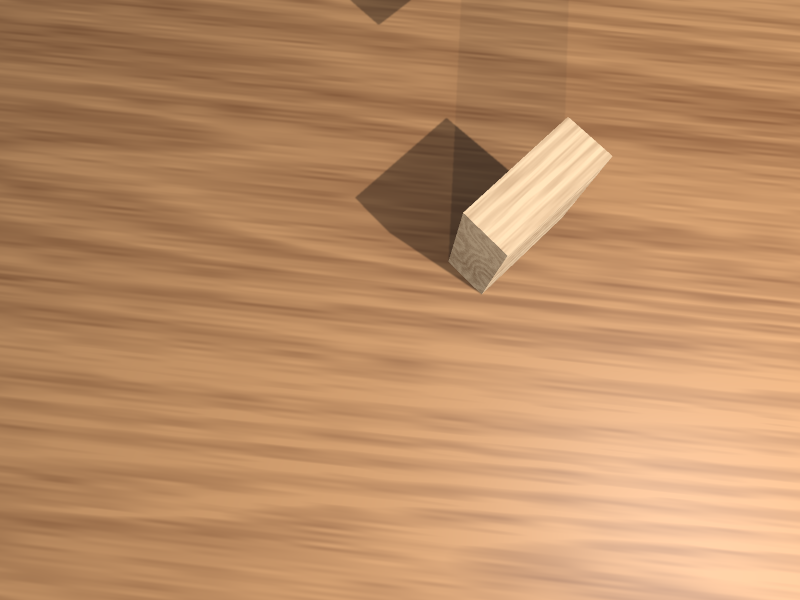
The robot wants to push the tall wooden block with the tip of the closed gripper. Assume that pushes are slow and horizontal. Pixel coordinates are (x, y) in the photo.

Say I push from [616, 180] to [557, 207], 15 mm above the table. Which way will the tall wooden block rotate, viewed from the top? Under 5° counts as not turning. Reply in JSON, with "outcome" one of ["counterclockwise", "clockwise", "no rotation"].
{"outcome": "no rotation"}
